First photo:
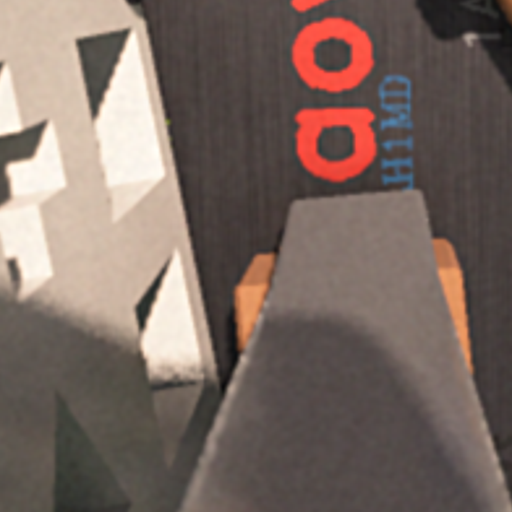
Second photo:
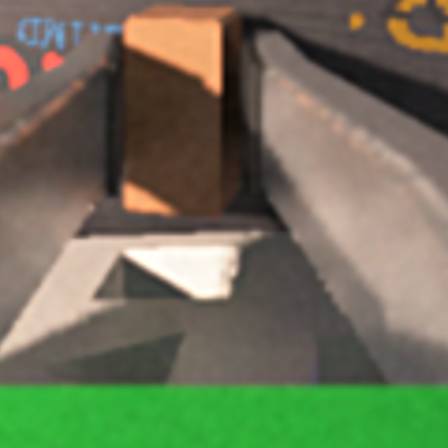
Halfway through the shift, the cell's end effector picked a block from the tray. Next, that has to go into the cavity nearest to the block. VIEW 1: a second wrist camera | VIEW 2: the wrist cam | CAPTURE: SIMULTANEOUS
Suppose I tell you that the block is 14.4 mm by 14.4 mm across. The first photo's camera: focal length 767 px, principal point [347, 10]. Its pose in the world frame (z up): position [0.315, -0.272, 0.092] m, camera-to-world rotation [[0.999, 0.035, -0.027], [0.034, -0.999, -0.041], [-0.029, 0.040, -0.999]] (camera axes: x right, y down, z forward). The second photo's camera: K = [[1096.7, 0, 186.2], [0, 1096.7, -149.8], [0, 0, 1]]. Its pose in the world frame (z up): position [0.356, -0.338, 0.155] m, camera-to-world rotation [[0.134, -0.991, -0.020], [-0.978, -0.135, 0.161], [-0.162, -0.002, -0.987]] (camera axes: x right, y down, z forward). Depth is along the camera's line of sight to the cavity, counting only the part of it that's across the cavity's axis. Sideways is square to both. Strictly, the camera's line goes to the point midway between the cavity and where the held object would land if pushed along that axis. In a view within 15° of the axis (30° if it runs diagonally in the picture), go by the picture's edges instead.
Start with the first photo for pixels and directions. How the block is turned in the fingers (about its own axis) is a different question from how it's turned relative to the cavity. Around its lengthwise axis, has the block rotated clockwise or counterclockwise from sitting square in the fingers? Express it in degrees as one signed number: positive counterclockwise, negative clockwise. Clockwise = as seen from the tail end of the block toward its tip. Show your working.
Across its tip, its midline runs from [243, 276] to [252, 374]
Square in the fingers, that would run from [241, 281] to [254, 367]
So it's rolled about 14° clockwise
Final answer: -14

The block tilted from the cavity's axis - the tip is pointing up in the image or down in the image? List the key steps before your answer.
Tip at [247, 325]
20 mm back along its center line: [398, 312]
If it were straight, that would be at [396, 298]
The difference has a component of 13.7 px down in the image
At about 8.14 px/mm, that's 13.7 / 8.14 = 1.7 mm
Its tail end leans asin(1.7 / 20) = 5° that way, so its tip points up in the image
Final answer: Up

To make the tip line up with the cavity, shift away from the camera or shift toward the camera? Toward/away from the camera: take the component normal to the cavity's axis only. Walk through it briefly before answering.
The first photo: tip at [247, 325], cavity at [173, 348]
The second photo: tip at [184, 200], cavity at [170, 272]
Let g be the gap along the axis, d the offset away from the first photo's camera, and s the offset downward in the first photo
s ≈ -1.2 mm
In the first photo it looks 9.7 mm out along the axis: 0.95 g + 0.31 d = 9.7
In the second photo it looks 3.1 mm across the axis (right is positive): 0.58 d + 0.82 s = 3.1
Solving: g = 7.9 mm, d = 7.0 mm
Final answer: Toward

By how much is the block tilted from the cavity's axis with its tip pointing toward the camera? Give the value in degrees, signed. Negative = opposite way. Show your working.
If it were straight, the block would be seen about 77° from end-on
It's seen about 79° from end-on
Its tail end leans 79 - 77 = 2° away from the camera, so its tip points toward the camera
Final answer: +2

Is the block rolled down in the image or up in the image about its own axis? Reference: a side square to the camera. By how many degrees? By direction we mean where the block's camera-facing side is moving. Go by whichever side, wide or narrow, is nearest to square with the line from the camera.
Down, 19°

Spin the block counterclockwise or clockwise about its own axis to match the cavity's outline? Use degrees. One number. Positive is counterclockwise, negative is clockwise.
+5
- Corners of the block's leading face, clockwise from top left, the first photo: [251, 262], [259, 354], [243, 396], [234, 291]
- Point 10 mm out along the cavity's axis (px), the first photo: [252, 334]
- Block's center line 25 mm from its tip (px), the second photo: [184, 34]
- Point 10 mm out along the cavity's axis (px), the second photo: [164, 202]
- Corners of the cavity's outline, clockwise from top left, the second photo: [120, 250], [243, 246], [227, 296], [89, 300]
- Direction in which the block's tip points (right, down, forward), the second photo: [0.00, 1.00, 0.00]
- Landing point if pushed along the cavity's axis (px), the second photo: [189, 254]
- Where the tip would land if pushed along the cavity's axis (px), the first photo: [189, 335]
